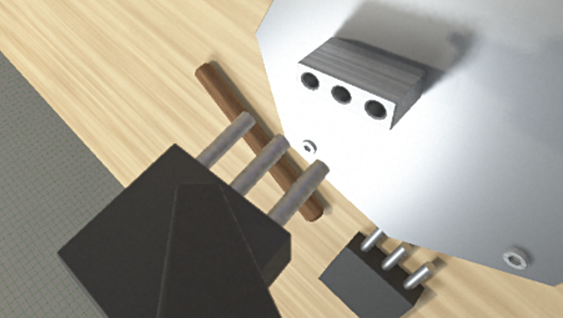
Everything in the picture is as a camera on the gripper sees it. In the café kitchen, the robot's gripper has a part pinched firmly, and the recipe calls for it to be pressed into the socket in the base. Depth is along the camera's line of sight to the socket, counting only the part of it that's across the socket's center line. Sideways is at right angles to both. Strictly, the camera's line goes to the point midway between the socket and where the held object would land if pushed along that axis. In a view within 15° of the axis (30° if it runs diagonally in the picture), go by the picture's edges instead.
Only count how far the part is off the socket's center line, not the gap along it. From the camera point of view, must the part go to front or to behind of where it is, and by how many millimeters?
To behind, 9.5 mm
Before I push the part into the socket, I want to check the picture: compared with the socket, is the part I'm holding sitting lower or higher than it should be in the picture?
higher
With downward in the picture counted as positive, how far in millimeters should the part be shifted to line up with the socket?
+0.8 mm
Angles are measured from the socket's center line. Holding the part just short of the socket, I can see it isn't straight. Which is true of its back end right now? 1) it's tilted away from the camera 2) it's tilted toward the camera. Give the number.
1
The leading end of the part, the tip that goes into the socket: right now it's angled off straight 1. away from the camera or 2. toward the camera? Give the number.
2
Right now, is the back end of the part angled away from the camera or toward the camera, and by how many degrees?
Away from the camera, 14 degrees
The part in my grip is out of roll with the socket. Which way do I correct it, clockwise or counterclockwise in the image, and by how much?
Counterclockwise, by 4°.
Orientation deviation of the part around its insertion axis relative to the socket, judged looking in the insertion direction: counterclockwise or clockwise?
clockwise
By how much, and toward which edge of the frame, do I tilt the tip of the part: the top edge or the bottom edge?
4° toward the bottom edge
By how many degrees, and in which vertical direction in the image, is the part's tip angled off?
4° up
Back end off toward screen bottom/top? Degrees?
Toward screen bottom, 4°
